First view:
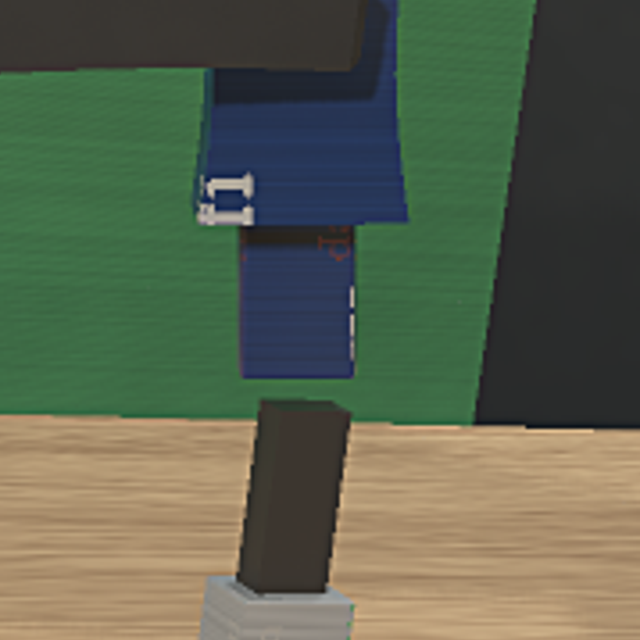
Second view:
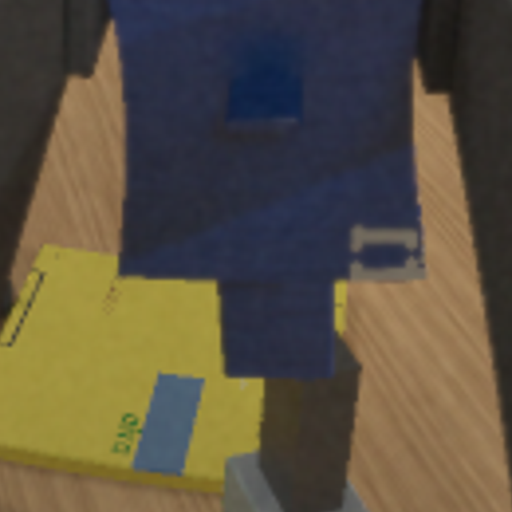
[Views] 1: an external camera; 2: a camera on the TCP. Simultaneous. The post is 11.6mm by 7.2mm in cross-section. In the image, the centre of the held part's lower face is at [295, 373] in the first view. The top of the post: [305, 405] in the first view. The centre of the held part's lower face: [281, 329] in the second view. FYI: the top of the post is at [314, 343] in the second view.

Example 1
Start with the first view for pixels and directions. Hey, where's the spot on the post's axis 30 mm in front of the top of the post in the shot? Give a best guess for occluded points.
[333, 204]
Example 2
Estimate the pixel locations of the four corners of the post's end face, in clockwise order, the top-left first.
[260, 398], [329, 400], [352, 412], [281, 410]
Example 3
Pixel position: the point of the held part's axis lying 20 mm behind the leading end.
[296, 238]
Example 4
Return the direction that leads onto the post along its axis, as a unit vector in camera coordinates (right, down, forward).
[-0.12, 0.97, 0.23]
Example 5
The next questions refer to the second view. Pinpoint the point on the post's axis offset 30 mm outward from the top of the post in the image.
[332, 145]
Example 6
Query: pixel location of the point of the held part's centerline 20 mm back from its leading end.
[278, 211]
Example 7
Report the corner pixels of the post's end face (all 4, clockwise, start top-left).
[268, 321], [323, 310], [362, 366], [303, 379]
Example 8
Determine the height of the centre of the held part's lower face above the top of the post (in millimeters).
3.7
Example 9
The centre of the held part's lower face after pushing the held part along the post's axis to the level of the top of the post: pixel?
[279, 351]
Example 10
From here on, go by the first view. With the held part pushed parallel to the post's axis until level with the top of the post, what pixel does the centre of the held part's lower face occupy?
[291, 397]
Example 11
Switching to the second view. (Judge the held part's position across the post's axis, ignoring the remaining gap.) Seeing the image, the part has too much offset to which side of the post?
The left
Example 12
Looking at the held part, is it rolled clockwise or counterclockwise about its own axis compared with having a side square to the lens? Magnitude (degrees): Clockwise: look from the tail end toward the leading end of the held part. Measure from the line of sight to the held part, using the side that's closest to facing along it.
3.1 degrees clockwise
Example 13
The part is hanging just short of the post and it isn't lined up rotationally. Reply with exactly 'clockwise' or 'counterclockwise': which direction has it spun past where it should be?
clockwise
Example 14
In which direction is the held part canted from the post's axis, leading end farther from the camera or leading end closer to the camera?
farther
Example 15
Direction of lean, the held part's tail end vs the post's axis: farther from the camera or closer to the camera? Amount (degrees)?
6.9 degrees closer
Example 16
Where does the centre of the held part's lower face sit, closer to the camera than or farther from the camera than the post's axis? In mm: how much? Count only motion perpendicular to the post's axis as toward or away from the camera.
1.9 mm closer
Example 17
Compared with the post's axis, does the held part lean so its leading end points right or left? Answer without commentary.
right
